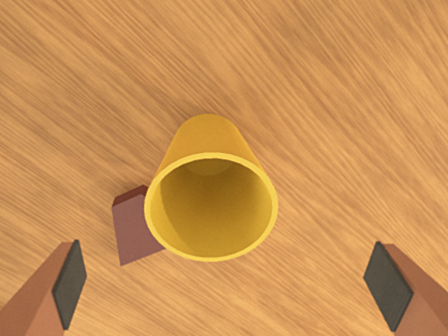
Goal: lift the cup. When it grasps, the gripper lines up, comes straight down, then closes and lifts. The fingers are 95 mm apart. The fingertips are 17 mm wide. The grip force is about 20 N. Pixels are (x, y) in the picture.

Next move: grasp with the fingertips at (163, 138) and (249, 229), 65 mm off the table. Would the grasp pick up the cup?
Yes
